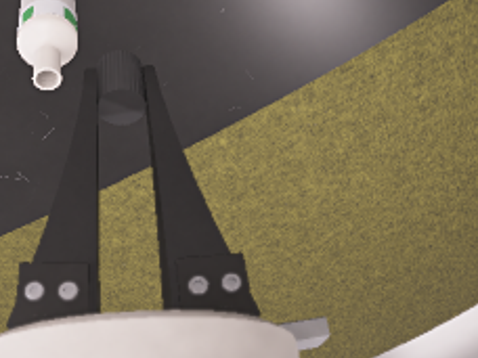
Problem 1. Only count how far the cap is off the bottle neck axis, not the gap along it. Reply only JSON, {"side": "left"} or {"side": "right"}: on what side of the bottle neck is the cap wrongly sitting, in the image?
{"side": "right"}
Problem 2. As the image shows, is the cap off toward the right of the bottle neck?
Yes
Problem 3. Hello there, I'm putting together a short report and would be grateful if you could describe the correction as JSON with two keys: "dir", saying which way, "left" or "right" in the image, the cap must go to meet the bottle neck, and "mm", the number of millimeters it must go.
{"dir": "left", "mm": 29}
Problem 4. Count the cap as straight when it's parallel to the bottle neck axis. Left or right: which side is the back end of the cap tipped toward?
Left
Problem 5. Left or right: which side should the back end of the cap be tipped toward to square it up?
Right
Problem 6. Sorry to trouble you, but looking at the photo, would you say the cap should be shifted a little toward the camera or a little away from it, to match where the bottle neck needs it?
away
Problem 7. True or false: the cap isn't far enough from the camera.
True
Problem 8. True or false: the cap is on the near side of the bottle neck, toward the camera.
True
